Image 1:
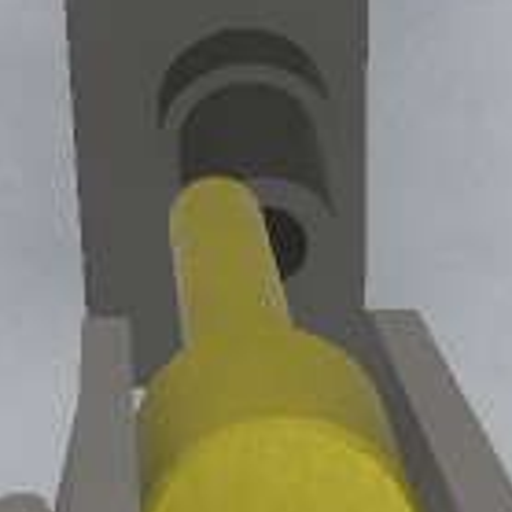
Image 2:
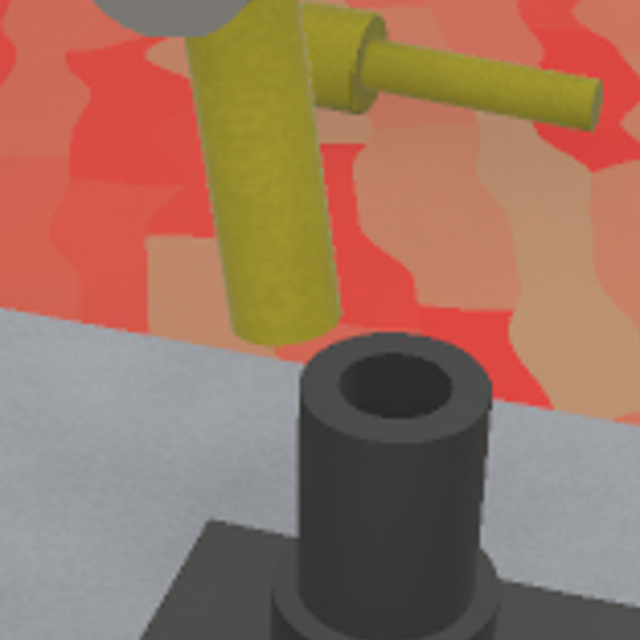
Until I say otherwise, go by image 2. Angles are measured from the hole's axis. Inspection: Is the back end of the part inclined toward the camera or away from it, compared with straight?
The back end is inclined 4° away from the camera.

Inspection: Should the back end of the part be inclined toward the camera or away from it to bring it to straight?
The back end should be inclined 4° toward the camera.

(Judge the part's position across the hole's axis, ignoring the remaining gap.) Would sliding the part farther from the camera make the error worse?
No

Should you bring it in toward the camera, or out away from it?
Out away from it

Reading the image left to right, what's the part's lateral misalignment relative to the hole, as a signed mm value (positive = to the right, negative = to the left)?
-8.1 mm

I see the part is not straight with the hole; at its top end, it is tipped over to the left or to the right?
It is tipped to the left.

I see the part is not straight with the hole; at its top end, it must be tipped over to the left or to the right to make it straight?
It must be tipped to the right.

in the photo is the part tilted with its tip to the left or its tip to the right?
right
